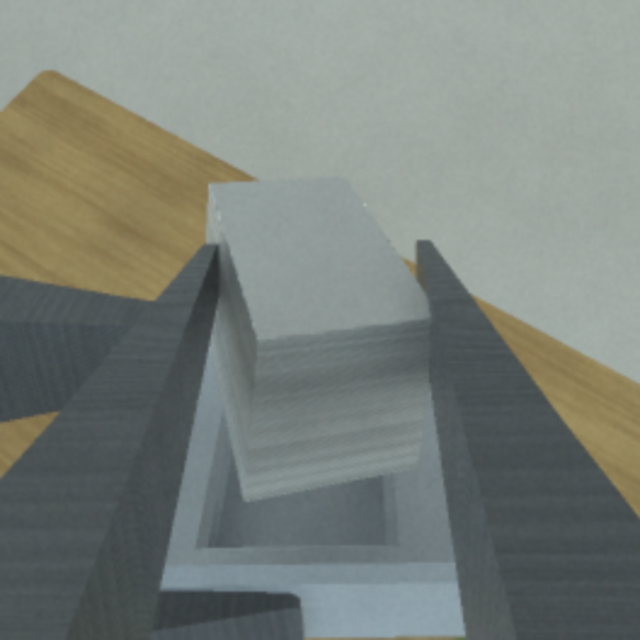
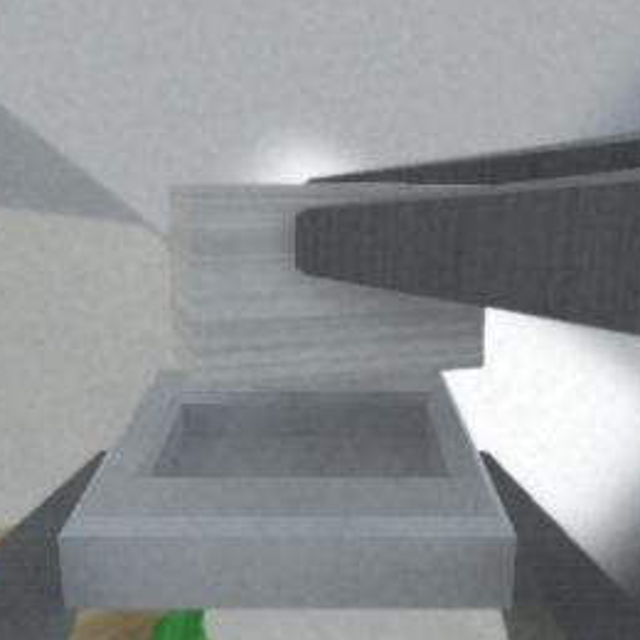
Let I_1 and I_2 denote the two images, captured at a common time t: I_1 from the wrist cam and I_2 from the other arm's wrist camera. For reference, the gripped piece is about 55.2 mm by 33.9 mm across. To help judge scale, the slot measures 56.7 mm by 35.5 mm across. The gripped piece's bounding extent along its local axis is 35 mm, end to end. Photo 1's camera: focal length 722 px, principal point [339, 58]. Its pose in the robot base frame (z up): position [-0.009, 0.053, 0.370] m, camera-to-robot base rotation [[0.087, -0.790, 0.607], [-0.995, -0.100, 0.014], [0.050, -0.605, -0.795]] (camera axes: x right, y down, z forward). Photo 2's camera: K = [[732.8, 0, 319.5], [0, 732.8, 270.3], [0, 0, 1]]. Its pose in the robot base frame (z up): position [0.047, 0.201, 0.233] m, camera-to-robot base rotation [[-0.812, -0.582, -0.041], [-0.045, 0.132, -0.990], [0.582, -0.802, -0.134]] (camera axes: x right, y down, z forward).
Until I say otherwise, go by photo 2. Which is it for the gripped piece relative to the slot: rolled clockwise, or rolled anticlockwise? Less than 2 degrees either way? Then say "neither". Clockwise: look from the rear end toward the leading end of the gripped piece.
anticlockwise
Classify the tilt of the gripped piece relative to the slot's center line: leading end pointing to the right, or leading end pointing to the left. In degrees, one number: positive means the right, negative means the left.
0
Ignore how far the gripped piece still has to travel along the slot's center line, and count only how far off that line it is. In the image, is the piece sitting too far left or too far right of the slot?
Right
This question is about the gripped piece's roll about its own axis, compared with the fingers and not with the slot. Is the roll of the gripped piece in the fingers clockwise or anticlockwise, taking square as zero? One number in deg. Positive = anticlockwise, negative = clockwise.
+18
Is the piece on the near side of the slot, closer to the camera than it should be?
Yes
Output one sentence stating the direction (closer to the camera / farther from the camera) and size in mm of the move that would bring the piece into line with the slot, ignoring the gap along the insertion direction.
Move it 1 mm farther from the camera.
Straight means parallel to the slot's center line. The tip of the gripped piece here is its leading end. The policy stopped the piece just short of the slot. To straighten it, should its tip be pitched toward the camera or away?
Its tip should be pitched away from the camera.
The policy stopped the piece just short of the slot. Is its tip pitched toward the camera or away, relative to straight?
Its tip is pitched toward the camera.
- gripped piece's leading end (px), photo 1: [295, 379]
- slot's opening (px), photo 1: [304, 425]
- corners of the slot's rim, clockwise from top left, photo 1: [243, 344], [374, 342], [388, 537], [206, 539]
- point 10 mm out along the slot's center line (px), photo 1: [302, 390]
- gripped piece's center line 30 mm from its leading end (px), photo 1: [308, 262]
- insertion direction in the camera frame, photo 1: [0.01, 0.96, 0.29]
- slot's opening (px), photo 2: [302, 429]
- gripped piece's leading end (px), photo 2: [319, 358]
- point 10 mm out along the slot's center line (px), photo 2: [301, 384]
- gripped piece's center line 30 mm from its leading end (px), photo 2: [320, 209]
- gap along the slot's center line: 16 mm
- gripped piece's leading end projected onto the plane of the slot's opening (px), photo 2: [319, 432]
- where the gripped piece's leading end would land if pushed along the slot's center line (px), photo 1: [298, 437]
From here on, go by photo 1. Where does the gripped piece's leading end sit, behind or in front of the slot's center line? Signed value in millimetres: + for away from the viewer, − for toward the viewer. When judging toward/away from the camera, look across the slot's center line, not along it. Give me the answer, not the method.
-4
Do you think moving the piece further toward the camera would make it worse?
Yes
